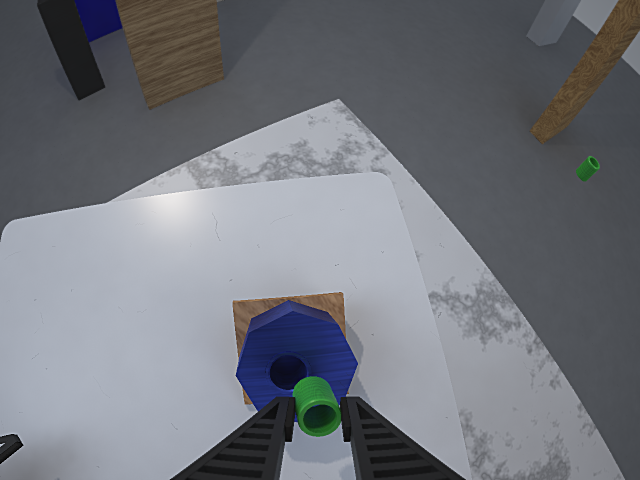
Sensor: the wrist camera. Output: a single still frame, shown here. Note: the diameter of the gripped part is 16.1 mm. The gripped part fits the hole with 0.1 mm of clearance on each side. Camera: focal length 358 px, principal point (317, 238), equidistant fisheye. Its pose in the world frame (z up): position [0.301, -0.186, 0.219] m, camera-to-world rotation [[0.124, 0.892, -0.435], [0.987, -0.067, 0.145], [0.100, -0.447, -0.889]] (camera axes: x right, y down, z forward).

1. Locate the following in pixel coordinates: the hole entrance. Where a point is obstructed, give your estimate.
(288, 373)

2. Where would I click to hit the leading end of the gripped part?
(312, 394)

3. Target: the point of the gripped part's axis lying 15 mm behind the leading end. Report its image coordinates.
(317, 410)

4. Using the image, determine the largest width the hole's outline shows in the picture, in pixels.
37 px

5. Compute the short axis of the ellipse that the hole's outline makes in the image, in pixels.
34 px

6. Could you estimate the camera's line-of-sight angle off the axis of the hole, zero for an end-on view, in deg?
22°

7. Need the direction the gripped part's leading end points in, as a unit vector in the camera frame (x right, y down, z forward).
[-0.14, 0.00, 0.99]

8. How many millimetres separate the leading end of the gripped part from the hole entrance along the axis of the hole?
11 mm

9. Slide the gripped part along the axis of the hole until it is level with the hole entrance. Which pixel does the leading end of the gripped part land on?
(308, 383)

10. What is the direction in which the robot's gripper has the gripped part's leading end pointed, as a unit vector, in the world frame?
[-0.45, 0.00, -0.89]

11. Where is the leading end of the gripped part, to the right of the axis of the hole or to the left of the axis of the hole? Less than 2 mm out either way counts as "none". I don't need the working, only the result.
right

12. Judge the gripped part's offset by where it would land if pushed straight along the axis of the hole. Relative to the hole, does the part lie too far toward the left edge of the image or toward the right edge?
It lies too far toward the right edge.

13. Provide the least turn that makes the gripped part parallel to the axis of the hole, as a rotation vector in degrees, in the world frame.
[0, 0, 0]

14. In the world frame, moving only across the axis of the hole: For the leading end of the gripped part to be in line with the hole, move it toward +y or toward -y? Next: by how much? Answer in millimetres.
-y, 8 mm

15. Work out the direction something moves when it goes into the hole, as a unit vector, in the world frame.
[-0.45, 0.00, -0.89]

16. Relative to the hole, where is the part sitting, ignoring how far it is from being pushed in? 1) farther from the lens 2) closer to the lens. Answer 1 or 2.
1

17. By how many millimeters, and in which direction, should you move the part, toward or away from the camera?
7 mm toward the camera

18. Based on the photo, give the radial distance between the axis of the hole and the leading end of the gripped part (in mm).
10 mm
